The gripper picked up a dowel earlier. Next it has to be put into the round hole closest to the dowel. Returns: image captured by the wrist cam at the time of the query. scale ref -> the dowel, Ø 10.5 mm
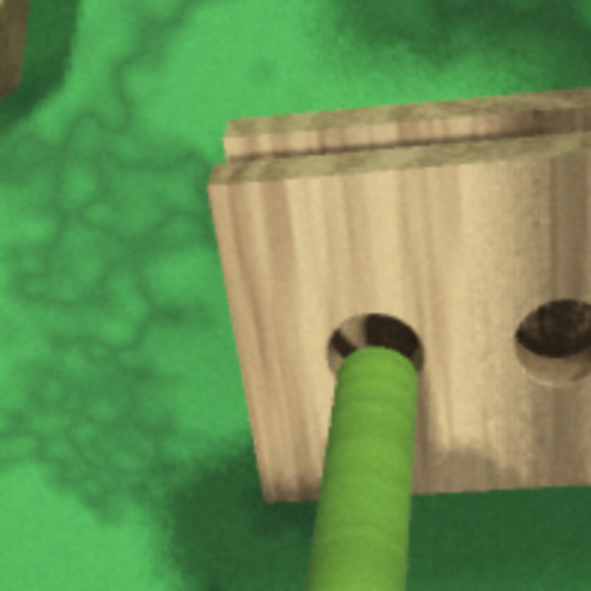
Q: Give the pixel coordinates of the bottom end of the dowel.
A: (376,380)
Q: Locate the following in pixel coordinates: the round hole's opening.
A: (374,356)
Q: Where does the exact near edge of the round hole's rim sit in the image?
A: (376,315)
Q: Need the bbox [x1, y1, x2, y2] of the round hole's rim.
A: [326, 315, 422, 396]
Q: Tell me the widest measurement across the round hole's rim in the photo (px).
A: 96
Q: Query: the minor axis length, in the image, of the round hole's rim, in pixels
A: 81
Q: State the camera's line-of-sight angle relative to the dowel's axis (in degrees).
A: 36
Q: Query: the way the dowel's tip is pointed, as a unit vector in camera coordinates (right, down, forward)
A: [0.09, -0.60, 0.80]
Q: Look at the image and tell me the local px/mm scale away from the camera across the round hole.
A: 6.2
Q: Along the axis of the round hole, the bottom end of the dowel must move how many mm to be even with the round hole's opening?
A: 11.0 mm
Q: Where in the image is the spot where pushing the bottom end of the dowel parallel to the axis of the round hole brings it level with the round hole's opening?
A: (378,336)
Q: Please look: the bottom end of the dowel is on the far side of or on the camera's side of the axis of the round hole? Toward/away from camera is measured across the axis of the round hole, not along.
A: camera's side
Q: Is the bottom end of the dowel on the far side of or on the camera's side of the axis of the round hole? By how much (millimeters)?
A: 3.3 mm to the camera's side
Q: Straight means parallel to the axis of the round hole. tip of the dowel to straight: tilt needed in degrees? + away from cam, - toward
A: +3°
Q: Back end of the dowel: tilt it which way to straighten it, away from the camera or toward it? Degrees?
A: Toward the camera, 3°
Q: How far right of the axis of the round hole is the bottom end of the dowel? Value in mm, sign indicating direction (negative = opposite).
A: 0.5
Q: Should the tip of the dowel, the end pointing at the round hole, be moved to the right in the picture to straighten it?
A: No
